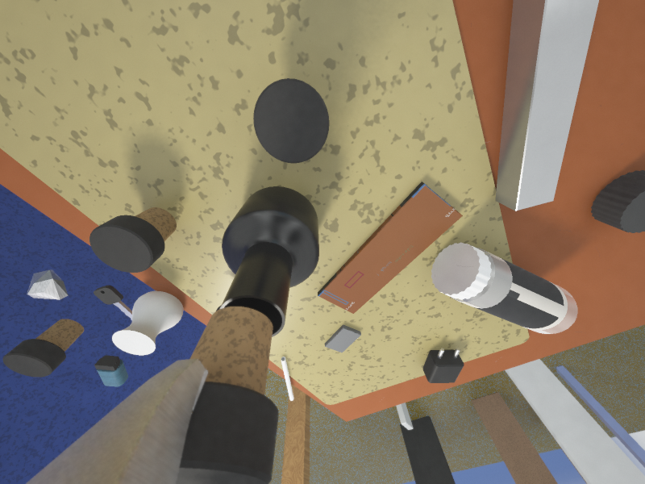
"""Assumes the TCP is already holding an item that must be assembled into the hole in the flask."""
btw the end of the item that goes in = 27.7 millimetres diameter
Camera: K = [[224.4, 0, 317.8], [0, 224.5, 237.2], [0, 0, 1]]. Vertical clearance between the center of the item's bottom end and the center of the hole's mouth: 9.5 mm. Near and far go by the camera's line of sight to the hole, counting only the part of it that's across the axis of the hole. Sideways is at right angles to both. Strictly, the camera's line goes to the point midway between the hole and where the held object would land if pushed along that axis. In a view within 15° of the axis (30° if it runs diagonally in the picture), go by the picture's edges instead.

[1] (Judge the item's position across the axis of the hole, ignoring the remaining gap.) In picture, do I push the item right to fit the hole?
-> Yes
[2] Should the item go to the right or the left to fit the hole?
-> It should go to the right.
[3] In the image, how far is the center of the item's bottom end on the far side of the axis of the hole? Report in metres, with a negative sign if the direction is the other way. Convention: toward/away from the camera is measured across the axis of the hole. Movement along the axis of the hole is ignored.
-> -0.0066
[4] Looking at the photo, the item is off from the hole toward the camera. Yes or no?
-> Yes
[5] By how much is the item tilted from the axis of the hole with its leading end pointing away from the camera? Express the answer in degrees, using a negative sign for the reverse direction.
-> -5
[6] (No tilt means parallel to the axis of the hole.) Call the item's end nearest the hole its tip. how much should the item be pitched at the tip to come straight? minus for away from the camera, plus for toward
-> -5°
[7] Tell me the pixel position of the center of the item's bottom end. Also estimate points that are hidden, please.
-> (241, 326)
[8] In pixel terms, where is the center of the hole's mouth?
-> (252, 319)
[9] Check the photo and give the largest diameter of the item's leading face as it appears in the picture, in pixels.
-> 63 px
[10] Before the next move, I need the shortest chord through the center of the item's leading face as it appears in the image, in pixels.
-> 35 px
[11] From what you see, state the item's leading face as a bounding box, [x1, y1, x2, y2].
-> [210, 306, 272, 342]
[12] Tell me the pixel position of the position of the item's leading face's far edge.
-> (237, 341)
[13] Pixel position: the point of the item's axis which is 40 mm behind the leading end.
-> (202, 457)
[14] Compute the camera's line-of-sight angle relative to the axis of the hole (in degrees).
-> 52 degrees
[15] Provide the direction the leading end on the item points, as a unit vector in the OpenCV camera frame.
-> [-0.01, -0.58, 0.82]
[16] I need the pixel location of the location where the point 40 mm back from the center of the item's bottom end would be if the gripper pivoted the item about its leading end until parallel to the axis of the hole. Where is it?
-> (200, 453)
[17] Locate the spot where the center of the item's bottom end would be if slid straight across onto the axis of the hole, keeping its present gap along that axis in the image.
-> (247, 337)
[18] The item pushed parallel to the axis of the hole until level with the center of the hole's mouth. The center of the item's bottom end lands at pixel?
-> (247, 308)
